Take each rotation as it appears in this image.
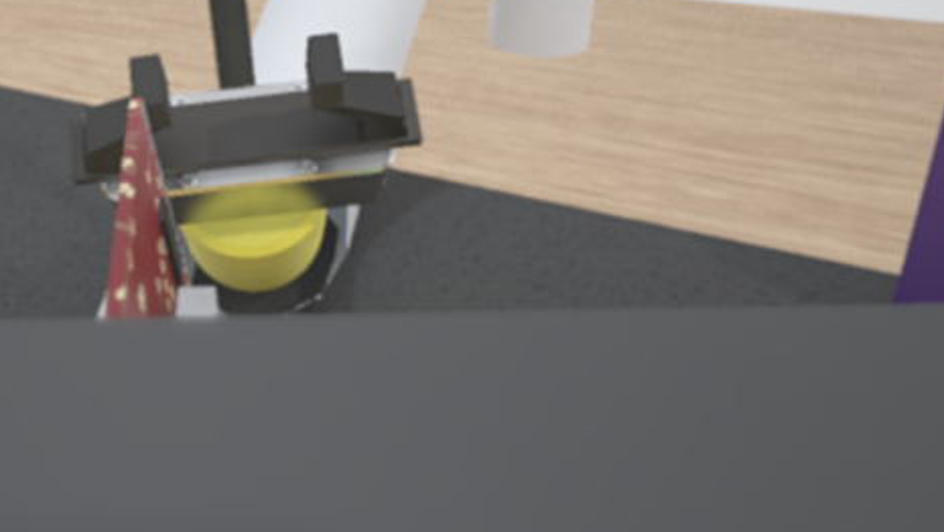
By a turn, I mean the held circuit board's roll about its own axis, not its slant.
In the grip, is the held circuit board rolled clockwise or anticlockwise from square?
Anticlockwise
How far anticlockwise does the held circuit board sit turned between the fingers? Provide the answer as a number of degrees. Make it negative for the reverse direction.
11.1
